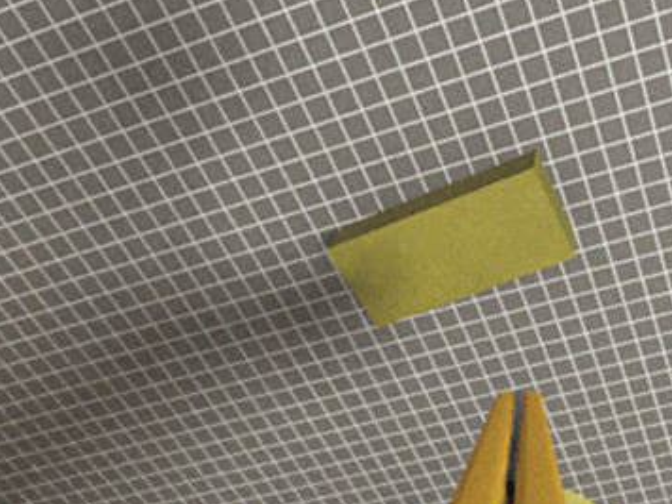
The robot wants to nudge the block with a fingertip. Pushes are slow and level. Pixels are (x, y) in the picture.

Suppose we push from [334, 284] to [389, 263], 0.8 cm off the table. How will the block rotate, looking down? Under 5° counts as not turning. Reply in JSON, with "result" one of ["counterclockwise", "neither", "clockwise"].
{"result": "neither"}
